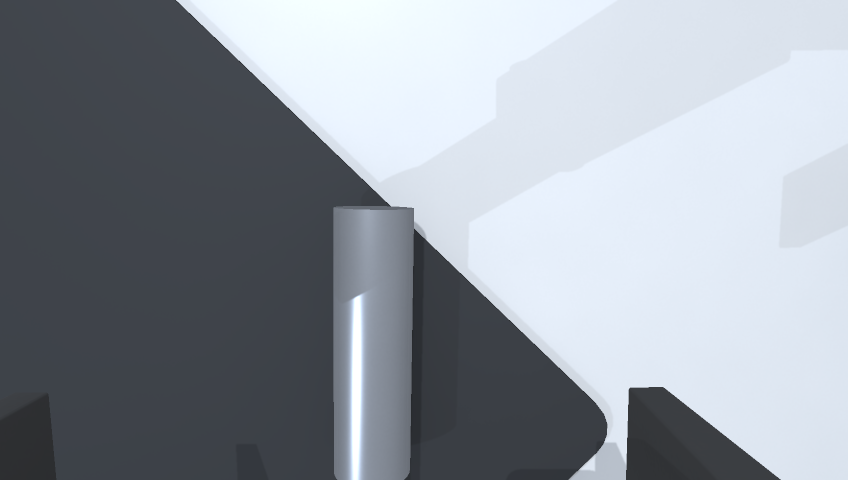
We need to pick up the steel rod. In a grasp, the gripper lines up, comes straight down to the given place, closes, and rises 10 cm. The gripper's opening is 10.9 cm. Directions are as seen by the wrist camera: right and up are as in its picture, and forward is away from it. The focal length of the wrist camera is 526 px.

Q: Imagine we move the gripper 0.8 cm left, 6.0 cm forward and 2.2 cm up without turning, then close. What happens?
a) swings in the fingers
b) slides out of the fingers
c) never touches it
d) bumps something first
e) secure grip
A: e

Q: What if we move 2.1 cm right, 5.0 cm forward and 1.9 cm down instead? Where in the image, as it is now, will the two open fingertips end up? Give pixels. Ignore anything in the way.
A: (249, 445) and (632, 443)

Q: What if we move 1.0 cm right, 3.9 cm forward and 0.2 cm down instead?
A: (192, 396) and (606, 393)

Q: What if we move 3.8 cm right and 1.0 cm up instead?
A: (252, 395) and (828, 390)
